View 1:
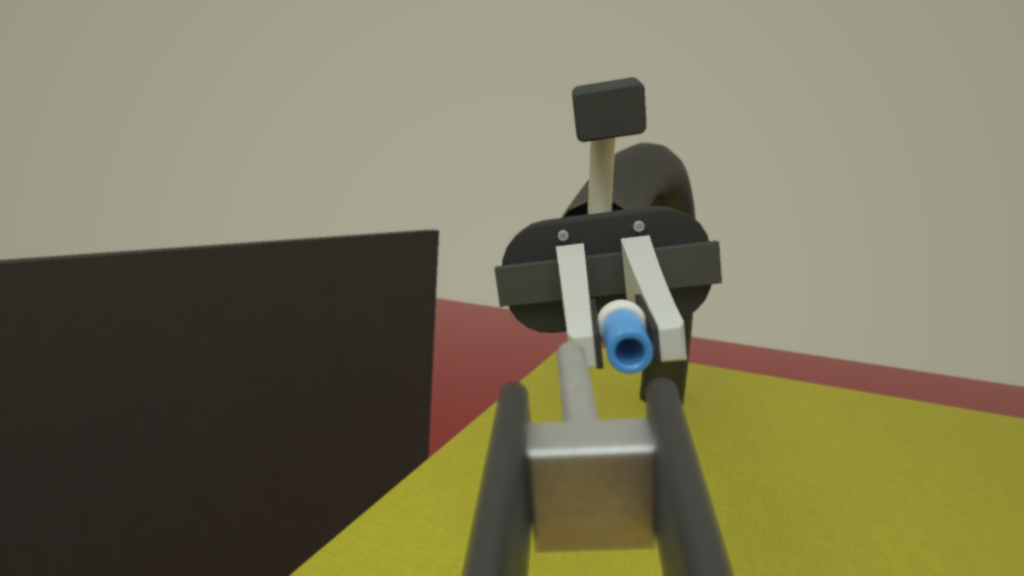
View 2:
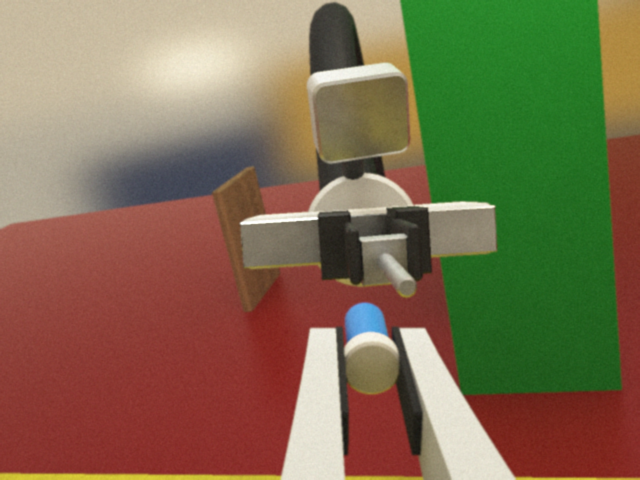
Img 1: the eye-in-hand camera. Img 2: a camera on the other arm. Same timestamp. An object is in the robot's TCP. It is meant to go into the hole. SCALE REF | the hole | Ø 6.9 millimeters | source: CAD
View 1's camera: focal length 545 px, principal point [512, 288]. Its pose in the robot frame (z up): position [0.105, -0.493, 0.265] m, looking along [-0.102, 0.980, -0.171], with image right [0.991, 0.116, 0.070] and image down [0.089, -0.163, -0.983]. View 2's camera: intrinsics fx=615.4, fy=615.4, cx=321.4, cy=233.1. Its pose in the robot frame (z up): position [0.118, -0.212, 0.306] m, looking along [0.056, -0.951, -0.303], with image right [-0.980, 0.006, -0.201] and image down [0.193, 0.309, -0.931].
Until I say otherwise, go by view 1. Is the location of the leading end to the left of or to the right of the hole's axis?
Left

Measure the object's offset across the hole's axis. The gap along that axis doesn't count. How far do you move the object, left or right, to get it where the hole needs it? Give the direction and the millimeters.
13 mm right

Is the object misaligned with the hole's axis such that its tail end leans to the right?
Yes

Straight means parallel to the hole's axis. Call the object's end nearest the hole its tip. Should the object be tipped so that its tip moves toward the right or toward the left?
Its tip should move toward the right.

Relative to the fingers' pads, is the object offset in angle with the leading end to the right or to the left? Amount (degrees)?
4.0 degrees left

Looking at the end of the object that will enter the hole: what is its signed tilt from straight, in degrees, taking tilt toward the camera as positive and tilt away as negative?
7.9°

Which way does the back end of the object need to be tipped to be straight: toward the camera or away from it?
The back end needs to be tipped toward the camera.

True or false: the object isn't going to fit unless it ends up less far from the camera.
False

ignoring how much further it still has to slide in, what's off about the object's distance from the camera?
it's too close
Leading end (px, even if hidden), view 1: [570, 353]
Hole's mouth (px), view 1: [629, 352]
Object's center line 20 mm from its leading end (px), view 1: [577, 400]
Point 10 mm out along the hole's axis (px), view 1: [634, 366]
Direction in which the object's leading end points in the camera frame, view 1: [0.04, -0.32, 0.95]
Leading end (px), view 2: [407, 287]
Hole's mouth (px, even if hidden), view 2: [364, 320]
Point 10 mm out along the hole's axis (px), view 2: [362, 306]
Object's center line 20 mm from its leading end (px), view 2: [395, 273]
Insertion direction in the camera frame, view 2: [0.00, 0.28, -0.96]
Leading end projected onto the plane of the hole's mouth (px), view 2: [413, 303]
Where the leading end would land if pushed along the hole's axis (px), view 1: [571, 337]
